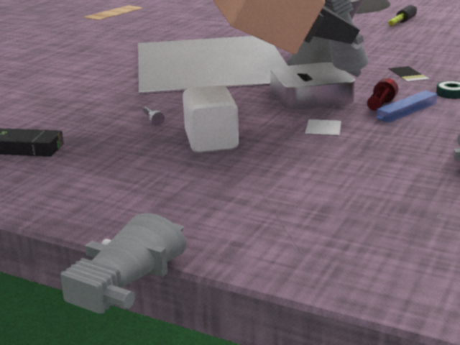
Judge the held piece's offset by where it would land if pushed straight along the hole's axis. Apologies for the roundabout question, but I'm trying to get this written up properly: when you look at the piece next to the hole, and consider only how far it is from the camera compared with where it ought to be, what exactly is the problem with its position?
It's too close to the camera
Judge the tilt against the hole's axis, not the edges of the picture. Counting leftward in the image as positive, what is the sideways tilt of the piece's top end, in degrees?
16°
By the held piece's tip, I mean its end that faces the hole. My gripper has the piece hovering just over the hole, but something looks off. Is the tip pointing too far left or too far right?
Too far right.
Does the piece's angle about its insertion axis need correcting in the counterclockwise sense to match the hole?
No.
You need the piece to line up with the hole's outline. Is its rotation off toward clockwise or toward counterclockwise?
It's off toward counterclockwise.
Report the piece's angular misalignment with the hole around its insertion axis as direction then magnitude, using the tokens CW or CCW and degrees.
CCW 13
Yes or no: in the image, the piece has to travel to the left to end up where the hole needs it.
Yes
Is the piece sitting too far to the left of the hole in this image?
No
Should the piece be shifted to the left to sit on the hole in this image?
Yes
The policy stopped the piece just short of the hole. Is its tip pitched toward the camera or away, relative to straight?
Its tip is pitched away from the camera.
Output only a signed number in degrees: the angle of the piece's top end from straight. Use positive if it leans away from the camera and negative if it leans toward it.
-14
